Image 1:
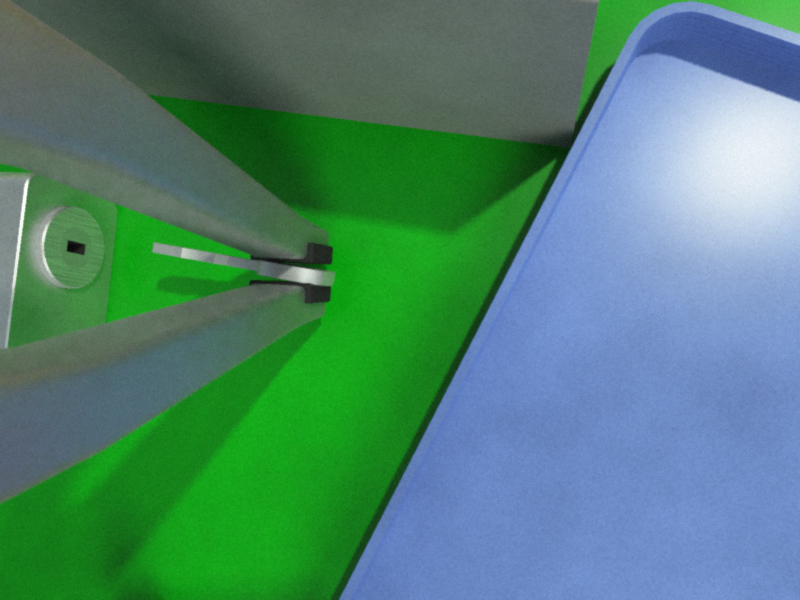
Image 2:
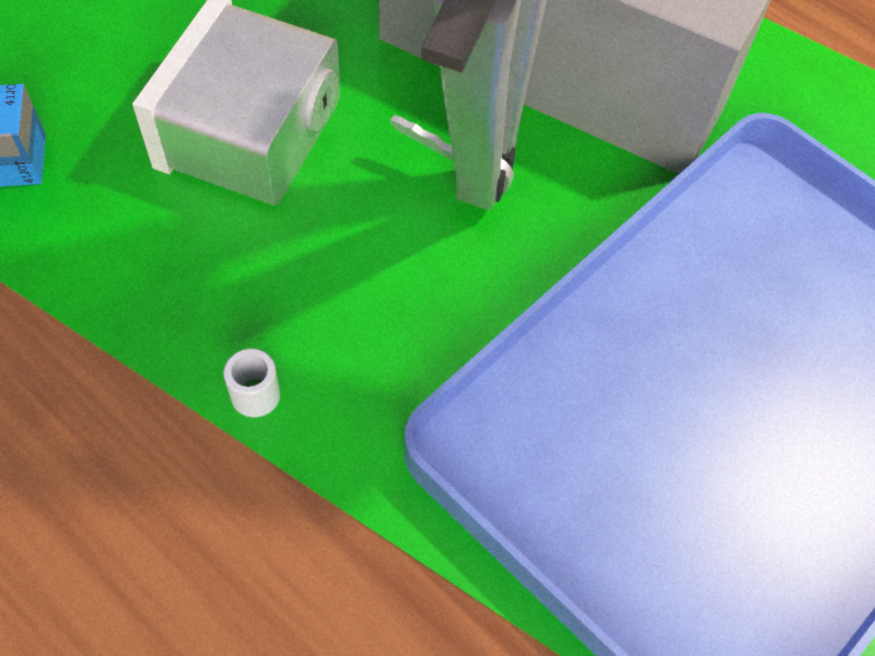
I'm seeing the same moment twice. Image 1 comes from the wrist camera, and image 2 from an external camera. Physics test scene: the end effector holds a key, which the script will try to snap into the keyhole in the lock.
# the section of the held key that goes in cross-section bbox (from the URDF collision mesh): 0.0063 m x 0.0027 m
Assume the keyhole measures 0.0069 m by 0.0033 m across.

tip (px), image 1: x=154, y=247
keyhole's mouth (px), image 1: x=76, y=247
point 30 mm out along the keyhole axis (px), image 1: x=167, y=252
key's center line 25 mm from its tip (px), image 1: x=240, y=262
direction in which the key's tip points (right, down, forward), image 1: [-0.98, -0.18, 0.09]
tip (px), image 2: x=392, y=118
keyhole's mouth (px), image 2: x=324, y=101
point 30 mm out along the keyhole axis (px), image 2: x=397, y=126
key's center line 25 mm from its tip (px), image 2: x=449, y=151
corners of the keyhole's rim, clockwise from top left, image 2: x=326, y=92, x=327, y=104, x=323, y=110, x=322, y=98
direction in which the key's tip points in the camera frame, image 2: [-0.87, -0.49, 0.06]
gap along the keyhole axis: 27.4 mm
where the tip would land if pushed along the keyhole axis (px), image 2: x=325, y=96
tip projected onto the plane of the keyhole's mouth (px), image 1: x=71, y=243

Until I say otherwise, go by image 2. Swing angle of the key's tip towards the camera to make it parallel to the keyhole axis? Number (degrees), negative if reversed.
-3

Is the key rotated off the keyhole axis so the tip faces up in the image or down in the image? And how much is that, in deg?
10° up

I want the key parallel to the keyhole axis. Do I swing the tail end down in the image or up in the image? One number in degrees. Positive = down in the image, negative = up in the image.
-10

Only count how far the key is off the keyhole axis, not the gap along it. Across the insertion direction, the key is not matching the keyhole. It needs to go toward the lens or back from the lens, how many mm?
Back from the lens, 1.1 mm.

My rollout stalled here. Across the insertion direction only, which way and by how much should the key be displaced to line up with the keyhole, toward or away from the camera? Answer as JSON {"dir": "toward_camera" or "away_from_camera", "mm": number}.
{"dir": "away_from_camera", "mm": 1.1}

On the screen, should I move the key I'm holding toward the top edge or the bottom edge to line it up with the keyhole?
bottom

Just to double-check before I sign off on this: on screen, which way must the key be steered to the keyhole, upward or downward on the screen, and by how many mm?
Downward, 1.9 mm

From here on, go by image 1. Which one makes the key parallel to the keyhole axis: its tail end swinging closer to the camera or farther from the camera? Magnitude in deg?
7° closer

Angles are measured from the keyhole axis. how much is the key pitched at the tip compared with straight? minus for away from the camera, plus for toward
+7°
